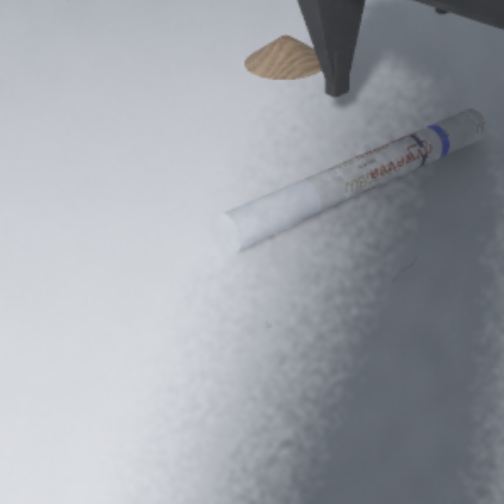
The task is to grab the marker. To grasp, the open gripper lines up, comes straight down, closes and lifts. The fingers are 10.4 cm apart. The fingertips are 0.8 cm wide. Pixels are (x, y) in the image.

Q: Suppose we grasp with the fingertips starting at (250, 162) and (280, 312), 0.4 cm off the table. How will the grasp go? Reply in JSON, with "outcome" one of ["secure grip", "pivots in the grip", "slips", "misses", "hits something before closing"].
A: {"outcome": "secure grip"}
